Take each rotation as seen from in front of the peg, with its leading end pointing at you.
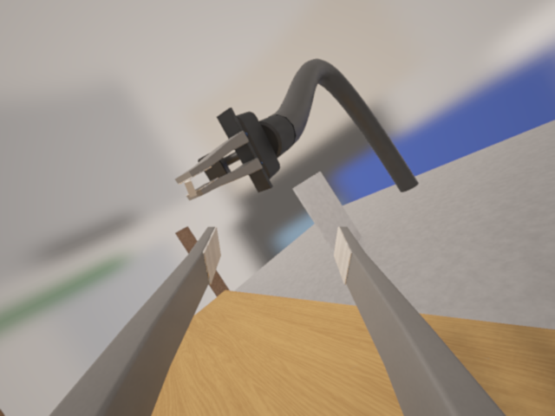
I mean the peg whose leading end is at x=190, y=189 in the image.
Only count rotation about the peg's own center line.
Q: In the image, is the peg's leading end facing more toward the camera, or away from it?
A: toward
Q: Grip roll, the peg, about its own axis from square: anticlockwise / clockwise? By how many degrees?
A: clockwise, 11°
